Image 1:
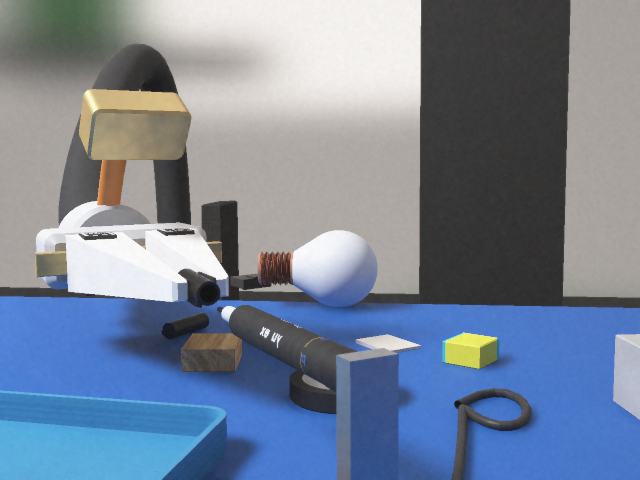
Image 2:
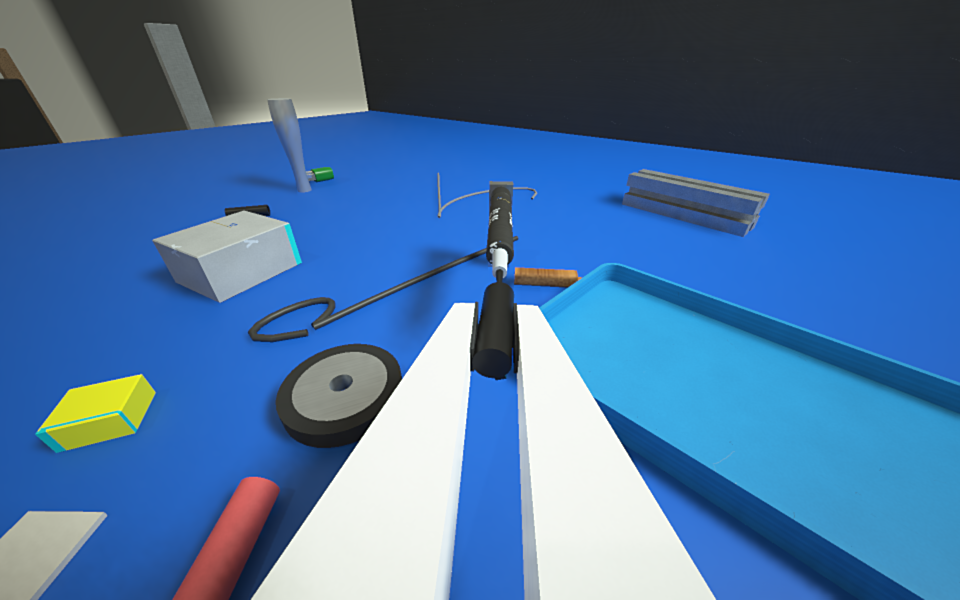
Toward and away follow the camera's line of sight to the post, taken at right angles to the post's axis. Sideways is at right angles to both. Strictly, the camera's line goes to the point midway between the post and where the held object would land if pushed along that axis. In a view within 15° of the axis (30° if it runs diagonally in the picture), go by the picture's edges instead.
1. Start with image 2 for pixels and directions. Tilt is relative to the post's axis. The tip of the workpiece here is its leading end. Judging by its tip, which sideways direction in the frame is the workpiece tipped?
Right
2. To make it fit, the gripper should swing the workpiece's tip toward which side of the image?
Left
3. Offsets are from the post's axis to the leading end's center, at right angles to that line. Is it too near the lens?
Yes
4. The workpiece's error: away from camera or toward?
Toward the camera.
